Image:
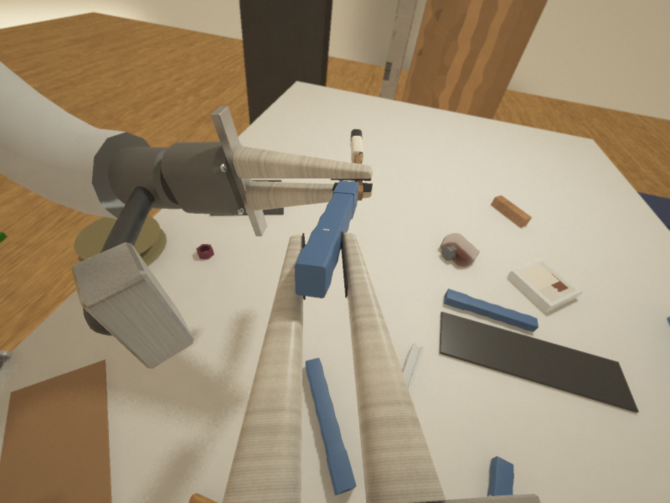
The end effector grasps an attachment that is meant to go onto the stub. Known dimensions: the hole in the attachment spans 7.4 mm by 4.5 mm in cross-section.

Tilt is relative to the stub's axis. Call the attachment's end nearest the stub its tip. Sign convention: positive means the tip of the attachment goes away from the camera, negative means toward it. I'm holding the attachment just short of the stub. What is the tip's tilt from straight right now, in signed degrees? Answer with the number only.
18
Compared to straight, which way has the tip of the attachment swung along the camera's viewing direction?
Away from the camera
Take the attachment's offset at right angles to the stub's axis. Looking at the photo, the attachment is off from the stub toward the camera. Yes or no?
Yes
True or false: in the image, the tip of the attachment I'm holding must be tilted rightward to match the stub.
False
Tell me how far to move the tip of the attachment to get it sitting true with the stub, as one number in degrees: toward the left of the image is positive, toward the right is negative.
7°
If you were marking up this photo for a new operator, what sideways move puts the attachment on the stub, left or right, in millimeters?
Right, 6.5 mm
